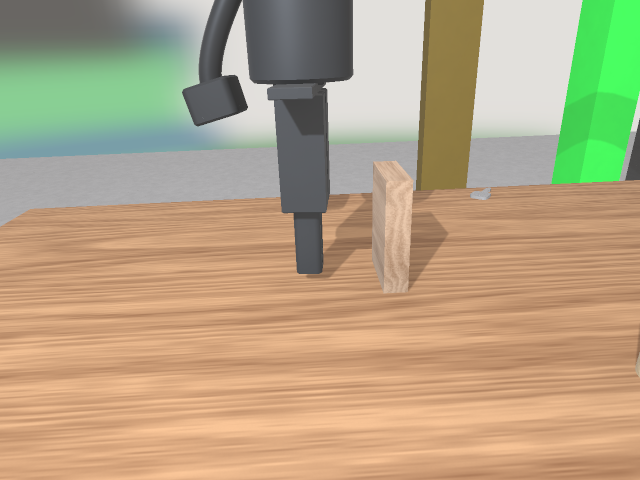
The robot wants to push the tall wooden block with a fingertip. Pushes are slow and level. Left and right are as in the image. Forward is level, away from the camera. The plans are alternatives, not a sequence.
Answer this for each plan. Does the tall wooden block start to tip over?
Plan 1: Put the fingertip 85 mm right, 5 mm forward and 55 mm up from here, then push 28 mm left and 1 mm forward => Yes.
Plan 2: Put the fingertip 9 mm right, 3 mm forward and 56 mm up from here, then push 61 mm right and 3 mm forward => Yes.
